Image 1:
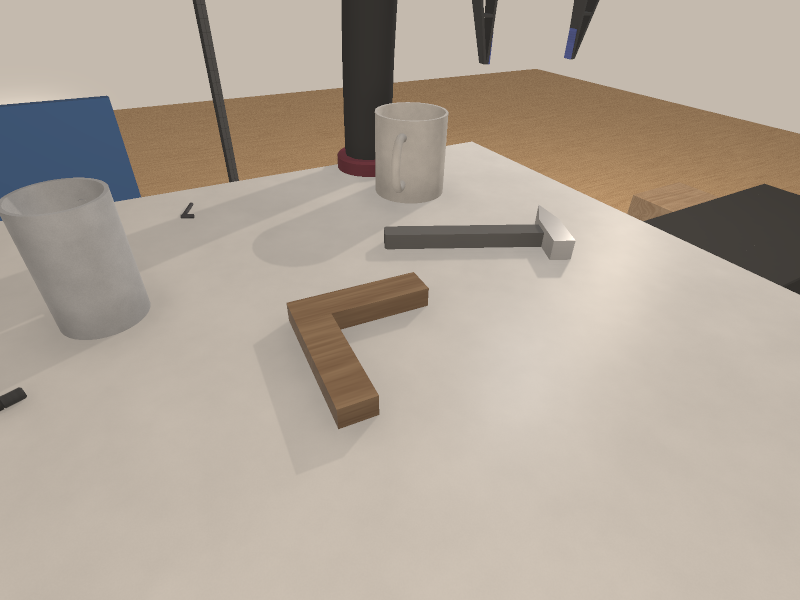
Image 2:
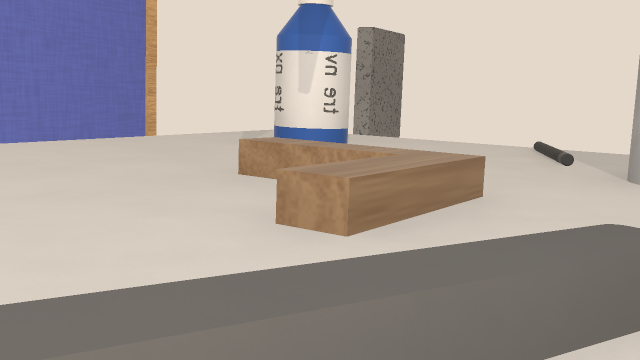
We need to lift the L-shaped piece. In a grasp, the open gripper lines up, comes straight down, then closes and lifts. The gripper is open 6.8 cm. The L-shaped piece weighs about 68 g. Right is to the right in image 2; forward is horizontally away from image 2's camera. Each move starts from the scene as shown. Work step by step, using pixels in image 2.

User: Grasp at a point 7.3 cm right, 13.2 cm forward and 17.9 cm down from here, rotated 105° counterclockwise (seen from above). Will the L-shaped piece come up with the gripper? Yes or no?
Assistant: Open fingertips: [299, 165] and [446, 177]
Their height above the table: 1.1 cm
Way in: a finger hits the L-shaped piece at [447, 160].
Answer: No

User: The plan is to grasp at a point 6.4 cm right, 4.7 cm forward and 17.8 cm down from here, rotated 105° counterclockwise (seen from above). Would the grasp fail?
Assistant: Open fingertips: [261, 188] and [469, 209]
Their height above the table: 1.2 cm
Way in: clear.
The fingers overlap it by 0.6 cm from their tips.
They only catch its edge, so the first finger pushes it aside.
Answer: Yes.

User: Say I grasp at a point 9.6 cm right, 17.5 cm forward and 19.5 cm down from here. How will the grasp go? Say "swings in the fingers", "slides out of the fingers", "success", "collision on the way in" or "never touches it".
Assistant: Open fingertips: [371, 200] and [437, 187]
Their height above the table: -0.5 cm
Way in: a finger hits the L-shaped piece at [367, 151].
Answer: collision on the way in
